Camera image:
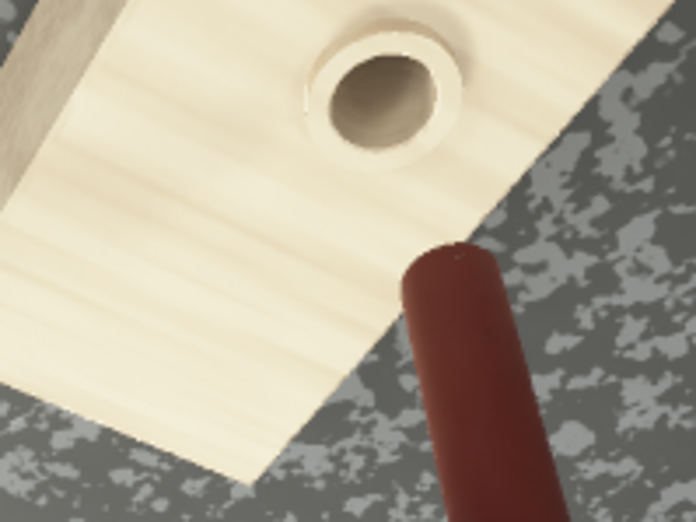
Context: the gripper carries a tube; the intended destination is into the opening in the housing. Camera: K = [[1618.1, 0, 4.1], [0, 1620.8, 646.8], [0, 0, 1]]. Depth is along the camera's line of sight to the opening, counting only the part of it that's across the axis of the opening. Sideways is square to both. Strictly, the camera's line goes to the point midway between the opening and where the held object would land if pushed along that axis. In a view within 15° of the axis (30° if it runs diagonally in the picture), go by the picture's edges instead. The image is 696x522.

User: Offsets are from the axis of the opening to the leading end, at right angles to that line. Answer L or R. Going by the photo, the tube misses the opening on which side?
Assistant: R
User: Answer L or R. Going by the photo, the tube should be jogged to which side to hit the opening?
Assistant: L
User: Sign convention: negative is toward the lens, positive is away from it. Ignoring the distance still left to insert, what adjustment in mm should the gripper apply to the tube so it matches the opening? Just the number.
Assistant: -2.0
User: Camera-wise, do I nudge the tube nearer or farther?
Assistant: nearer
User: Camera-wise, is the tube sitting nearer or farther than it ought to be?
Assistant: farther
